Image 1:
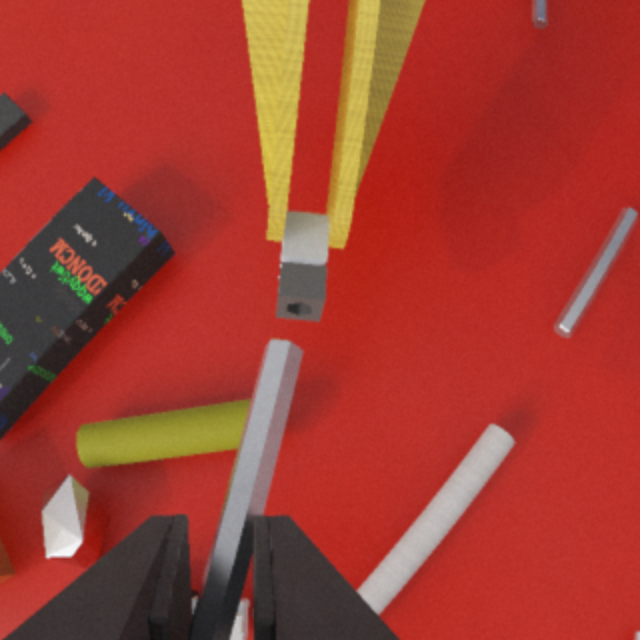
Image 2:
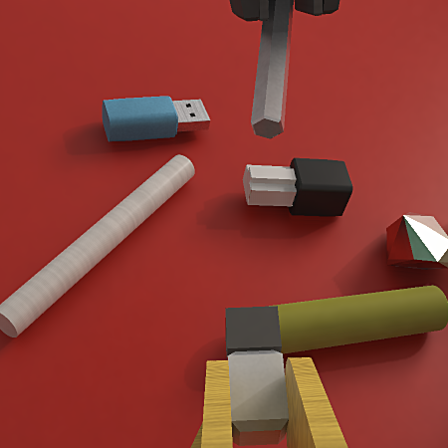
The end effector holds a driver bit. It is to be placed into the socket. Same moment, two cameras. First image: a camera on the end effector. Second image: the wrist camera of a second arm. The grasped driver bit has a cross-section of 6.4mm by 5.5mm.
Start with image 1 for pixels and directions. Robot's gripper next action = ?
Tilt the driver bit's back end 9 degrees right and 2 degrees away from the camera, pivoting on its tip. Twist it 14 degrees counterclockwise, as seen from its back end. Shift the driver bit 0.22 cm right and 3.14 cm away from the camera. Then guide it straight in.
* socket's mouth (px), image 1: (299, 309)
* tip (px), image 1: (284, 346)
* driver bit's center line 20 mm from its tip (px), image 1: (254, 464)
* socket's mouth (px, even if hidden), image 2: (250, 320)
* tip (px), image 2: (267, 128)
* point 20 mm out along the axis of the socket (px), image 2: (244, 239)
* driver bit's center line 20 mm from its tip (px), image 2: (274, 54)
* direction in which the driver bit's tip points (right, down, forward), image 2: [-0.11, 0.83, -0.54]
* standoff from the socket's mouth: 2.27 cm
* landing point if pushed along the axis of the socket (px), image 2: (278, 229)
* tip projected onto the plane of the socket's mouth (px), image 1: (294, 229)
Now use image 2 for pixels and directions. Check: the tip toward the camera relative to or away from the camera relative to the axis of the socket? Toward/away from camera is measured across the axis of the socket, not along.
toward
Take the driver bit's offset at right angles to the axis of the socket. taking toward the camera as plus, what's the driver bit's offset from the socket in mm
+30.8 mm
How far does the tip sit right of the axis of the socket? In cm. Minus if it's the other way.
0.65
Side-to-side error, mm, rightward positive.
6.5 mm
